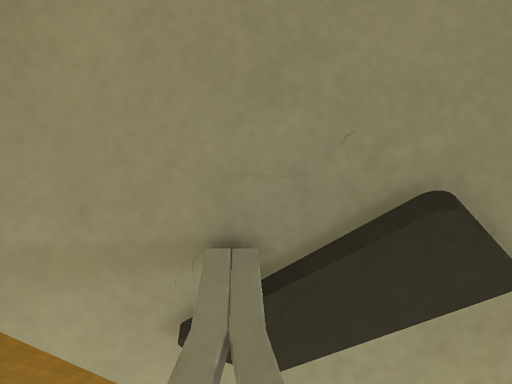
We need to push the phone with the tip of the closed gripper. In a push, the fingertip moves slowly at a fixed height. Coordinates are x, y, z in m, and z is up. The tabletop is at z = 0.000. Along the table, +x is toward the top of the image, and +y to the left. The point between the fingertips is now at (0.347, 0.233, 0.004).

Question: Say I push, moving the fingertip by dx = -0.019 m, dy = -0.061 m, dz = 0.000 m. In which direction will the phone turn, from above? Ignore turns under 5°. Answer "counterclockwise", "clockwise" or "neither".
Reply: clockwise
